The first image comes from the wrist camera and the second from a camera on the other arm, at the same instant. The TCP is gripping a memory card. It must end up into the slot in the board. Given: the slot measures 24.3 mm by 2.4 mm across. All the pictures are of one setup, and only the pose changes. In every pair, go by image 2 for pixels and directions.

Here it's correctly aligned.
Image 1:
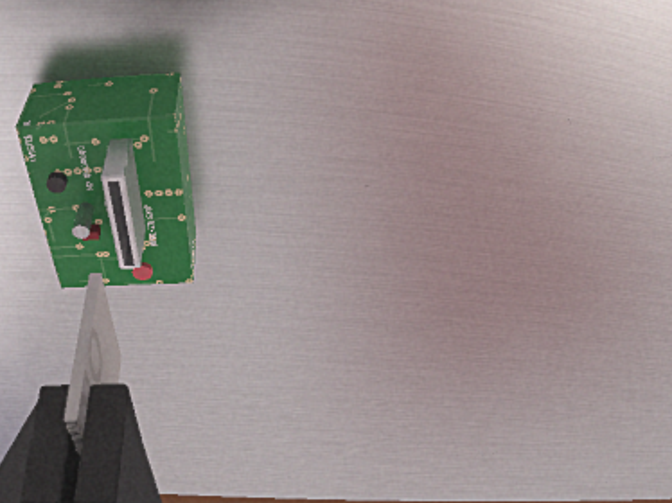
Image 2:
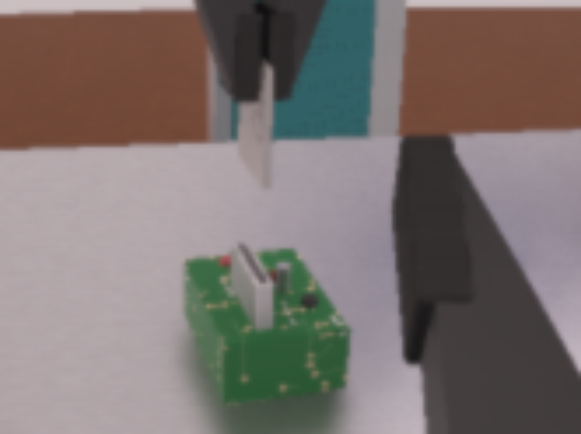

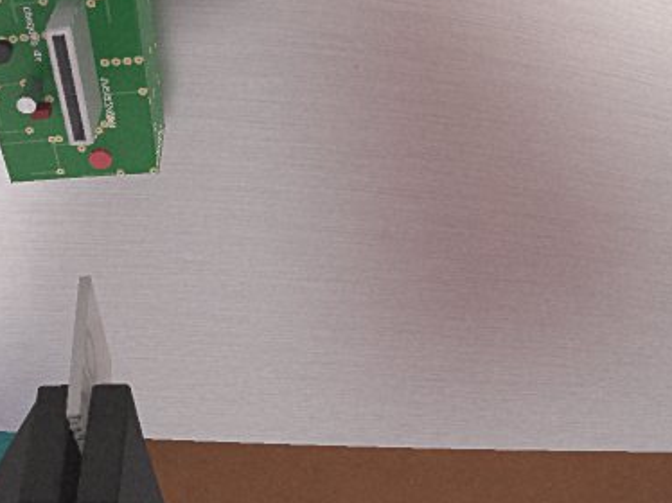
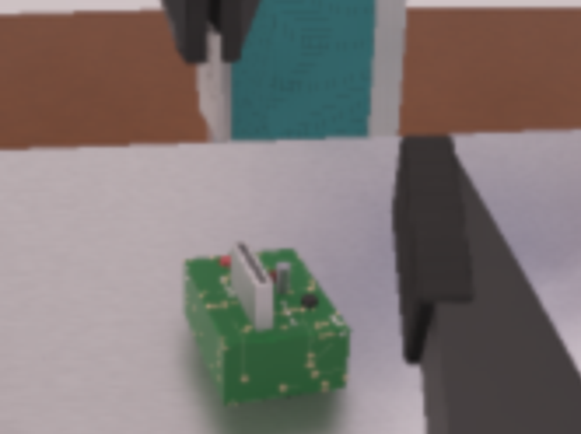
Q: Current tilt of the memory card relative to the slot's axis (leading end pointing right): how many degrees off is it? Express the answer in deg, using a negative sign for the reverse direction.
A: 3

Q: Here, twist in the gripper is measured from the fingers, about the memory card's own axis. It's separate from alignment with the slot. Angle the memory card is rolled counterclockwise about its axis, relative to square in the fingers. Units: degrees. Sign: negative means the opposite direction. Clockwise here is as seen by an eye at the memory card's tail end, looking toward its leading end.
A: 0

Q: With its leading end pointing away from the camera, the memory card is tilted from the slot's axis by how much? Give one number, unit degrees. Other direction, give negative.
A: 6

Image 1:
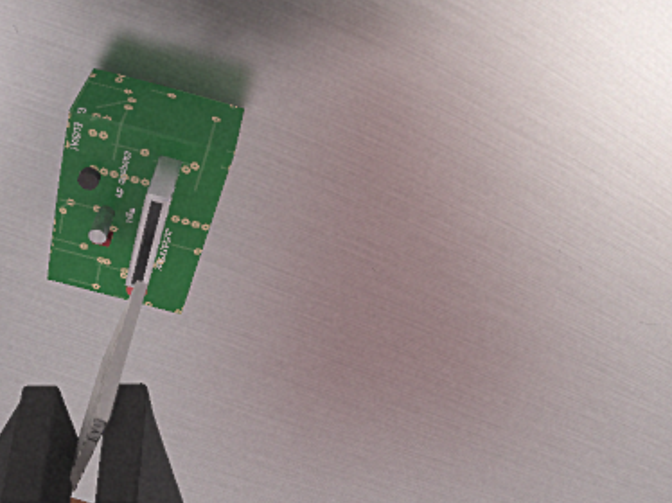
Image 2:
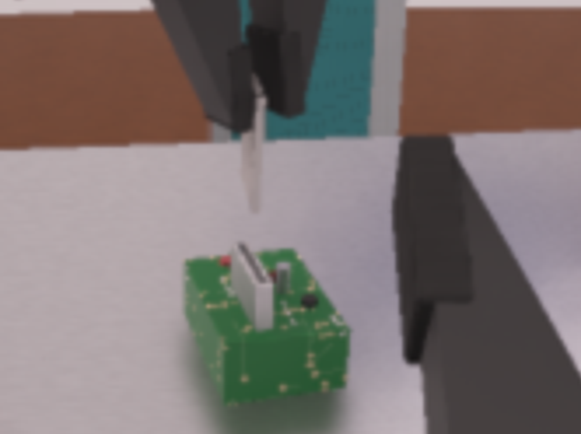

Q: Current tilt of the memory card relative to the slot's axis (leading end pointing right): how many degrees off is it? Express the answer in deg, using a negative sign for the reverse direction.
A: -1

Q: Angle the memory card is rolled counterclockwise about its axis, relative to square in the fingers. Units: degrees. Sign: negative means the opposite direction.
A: -26

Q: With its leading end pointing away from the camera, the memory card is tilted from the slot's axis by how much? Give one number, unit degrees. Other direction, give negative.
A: 2
